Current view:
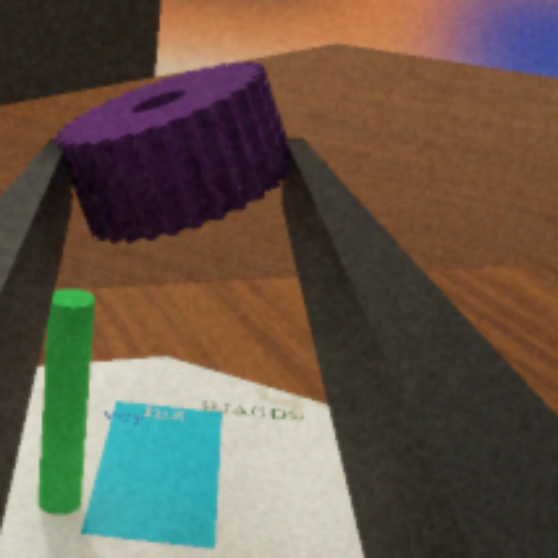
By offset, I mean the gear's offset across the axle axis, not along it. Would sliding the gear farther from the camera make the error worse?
No
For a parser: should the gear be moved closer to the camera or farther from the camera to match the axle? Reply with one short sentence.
It should be moved farther from the camera.
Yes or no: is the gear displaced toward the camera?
Yes
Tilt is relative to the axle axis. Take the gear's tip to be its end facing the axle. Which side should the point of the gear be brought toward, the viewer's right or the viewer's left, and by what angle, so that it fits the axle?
The viewer's left, 23.6°
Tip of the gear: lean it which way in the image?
Left
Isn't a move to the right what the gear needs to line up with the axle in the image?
No
